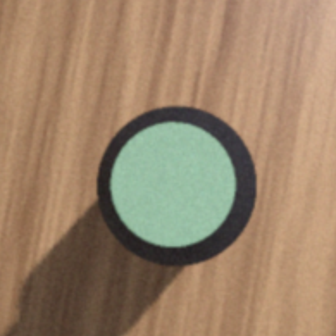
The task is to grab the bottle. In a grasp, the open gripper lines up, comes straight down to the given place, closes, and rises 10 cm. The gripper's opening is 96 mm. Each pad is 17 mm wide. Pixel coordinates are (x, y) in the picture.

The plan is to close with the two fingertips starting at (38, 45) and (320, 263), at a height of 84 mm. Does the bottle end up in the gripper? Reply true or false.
true
